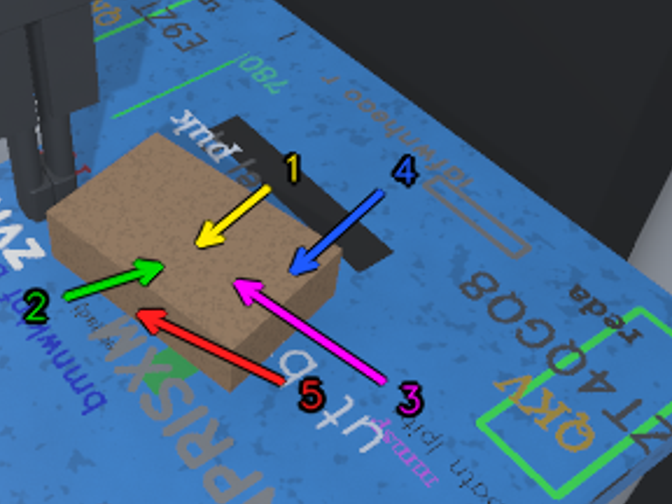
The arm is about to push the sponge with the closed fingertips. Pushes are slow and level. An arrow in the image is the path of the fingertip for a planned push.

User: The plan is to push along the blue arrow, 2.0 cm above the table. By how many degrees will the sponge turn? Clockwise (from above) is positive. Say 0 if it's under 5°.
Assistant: 20
